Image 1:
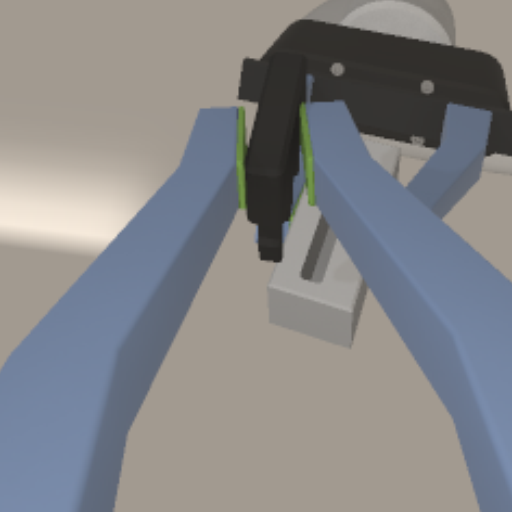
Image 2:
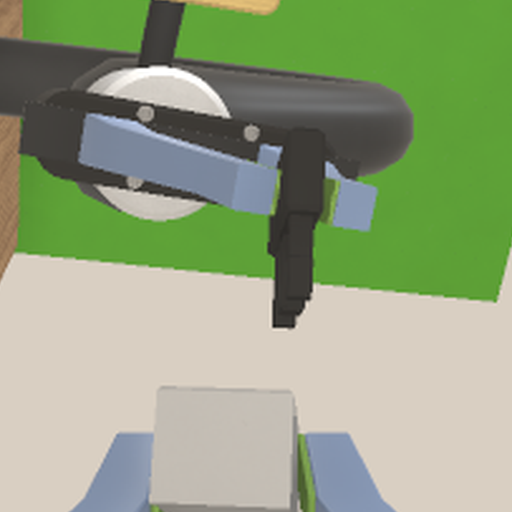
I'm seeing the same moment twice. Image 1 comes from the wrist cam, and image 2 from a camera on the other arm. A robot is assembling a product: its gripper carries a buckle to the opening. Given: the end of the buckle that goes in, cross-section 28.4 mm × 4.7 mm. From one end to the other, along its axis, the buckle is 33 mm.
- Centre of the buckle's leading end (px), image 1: (280, 210)
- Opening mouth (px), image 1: (327, 229)
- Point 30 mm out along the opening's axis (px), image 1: (328, 152)
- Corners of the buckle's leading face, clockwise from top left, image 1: (279, 163), (300, 166), (281, 263), (259, 259)
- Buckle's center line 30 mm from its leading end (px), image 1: (277, 117)
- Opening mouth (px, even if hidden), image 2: (246, 423)
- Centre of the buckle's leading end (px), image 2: (290, 313)
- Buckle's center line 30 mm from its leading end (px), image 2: (296, 173)
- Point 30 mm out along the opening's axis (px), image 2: (254, 264)
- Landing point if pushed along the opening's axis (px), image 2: (286, 437)
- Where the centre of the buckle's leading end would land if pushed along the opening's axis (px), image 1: (283, 272)

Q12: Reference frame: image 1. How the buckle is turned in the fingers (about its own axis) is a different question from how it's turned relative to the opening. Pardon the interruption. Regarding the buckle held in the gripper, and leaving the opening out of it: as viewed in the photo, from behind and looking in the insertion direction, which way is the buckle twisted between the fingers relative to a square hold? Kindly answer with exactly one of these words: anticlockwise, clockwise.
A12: clockwise

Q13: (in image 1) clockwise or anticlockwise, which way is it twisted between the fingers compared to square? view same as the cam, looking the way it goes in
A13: clockwise

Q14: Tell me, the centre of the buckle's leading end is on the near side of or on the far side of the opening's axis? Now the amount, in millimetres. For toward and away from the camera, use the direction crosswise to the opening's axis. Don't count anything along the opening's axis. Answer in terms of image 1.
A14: Near side, 11.8 mm

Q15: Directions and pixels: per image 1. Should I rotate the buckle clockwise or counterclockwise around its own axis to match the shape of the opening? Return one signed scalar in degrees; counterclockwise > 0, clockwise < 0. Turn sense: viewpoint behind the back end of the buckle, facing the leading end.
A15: -9.2

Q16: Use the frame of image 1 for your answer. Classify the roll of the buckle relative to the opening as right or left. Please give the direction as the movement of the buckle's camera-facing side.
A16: Right

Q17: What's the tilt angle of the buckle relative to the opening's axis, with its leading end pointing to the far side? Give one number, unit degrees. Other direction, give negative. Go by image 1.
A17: -1.3

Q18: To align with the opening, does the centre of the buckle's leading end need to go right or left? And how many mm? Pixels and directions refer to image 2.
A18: Left, 7.5 mm

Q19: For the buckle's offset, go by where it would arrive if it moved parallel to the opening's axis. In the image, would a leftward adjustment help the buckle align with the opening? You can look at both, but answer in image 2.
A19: Yes
